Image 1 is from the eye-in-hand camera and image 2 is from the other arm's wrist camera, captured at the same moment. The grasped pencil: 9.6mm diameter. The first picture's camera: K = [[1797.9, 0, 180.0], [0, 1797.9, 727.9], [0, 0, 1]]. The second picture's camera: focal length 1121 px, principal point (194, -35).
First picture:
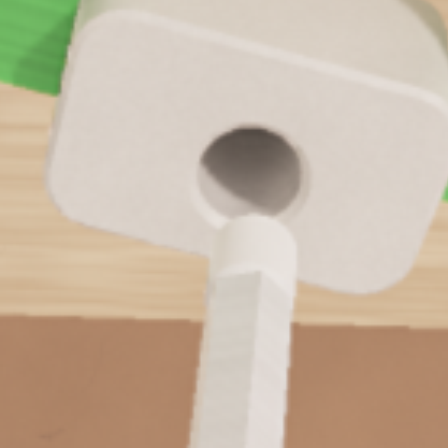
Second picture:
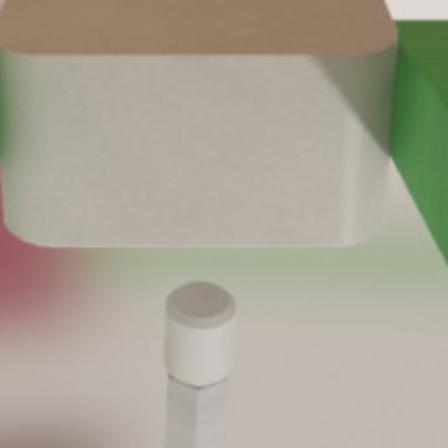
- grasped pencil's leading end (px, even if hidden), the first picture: (254, 247)
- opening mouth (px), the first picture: (249, 180)
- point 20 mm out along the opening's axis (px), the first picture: (246, 273)
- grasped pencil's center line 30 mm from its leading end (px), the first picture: (238, 414)
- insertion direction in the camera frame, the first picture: [0.04, -0.73, 0.69]
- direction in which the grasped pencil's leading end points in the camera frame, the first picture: [0.08, -0.74, 0.67]
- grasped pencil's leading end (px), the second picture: (201, 299)
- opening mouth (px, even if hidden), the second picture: (199, 178)
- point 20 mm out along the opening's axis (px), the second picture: (199, 305)
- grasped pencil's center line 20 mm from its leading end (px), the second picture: (195, 413)
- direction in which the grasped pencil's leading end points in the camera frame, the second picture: [0.04, -0.92, -0.38]
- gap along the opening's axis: 17.6 mm
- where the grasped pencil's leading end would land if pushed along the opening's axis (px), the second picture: (201, 186)
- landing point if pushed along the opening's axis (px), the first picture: (255, 167)
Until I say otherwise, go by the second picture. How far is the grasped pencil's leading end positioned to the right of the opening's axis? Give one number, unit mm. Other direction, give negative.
0.3
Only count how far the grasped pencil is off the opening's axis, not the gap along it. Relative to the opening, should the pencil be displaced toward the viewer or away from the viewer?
Away from the viewer
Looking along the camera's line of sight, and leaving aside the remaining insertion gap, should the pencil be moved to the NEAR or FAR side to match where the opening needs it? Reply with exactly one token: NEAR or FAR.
FAR
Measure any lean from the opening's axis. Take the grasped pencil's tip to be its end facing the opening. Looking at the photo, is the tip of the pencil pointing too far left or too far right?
It's pointing too far right.
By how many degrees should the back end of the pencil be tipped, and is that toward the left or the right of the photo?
2°, toward the right.
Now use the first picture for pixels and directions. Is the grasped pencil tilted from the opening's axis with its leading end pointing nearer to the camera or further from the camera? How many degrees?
nearer, 1°
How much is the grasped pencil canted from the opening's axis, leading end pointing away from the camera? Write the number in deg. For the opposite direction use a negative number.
-1
